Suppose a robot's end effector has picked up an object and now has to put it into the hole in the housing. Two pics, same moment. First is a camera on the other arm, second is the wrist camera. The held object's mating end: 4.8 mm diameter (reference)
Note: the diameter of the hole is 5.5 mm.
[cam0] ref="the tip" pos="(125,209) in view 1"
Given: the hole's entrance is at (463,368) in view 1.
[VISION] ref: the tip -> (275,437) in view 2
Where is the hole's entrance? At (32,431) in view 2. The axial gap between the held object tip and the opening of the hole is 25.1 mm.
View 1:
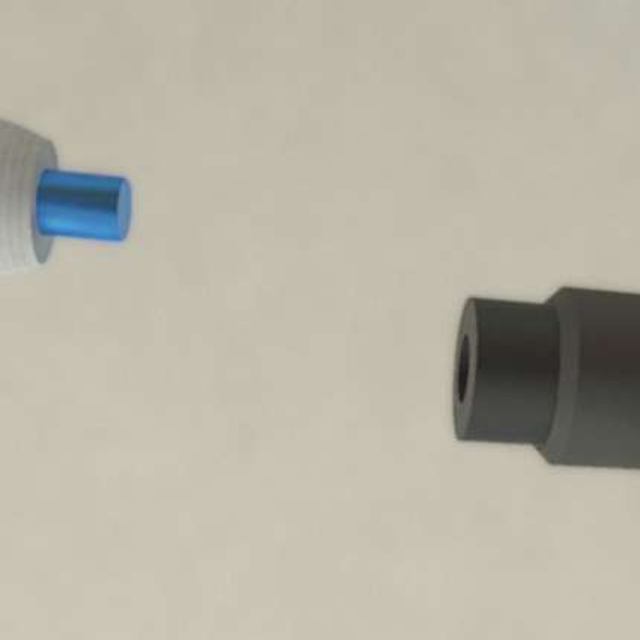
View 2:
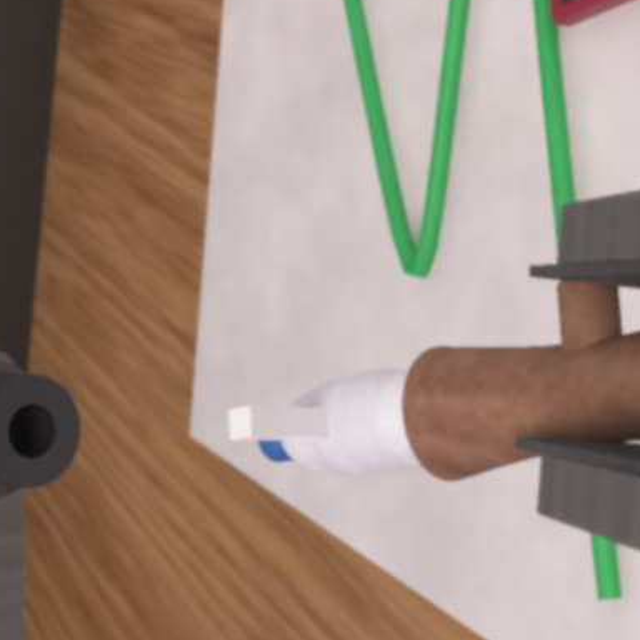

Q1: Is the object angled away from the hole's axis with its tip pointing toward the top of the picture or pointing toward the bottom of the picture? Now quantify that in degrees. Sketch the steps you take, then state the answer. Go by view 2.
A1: Tip at (275,437)
30 mm back along its center line: (526,402)
If it were straight, that would be at (527,446)
The difference has a component of 43.8 px toward the top of the picture
At about 12.15 px/mm, that's 43.8 / 12.15 = 3.6 mm
Its rear end leans asin(3.6 / 30) = 7° that way, so its tip points toward the bottom of the picture
Final answer: down, 7 degrees
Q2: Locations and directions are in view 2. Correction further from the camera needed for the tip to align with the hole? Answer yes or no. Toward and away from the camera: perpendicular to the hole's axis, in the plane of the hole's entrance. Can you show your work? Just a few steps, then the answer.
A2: View 2: tip at (275,437), hole at (32,431)
View 1: tip at (125,209), hole at (463,368)
Let g be the gap along the axis, d the offset away from view 2's camera, and s the offset downward in view 2
s ≈ -0.2 mm
In view 2 it looks 22.0 mm out along the axis: 0.56 g + 0.83 d = 22.0
In view 1 it looks 24.7 mm out along the axis: 0.99 g - 0.01 d - 0.15 s = 24.7
Solving: g = 25.0 mm, d = 9.6 mm
Final answer: no
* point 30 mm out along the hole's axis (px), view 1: (41,337)
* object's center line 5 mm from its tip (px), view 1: (50,202)
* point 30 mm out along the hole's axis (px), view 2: (233,438)
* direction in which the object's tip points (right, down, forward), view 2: [-0.79, 0.14, 0.60]
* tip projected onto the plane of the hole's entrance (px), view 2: (111,432)
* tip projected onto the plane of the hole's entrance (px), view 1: (474,245)
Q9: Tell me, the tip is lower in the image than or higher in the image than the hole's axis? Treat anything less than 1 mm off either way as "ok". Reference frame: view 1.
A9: higher
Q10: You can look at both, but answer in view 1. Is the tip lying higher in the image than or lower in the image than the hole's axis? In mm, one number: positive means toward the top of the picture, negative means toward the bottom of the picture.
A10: +9.6
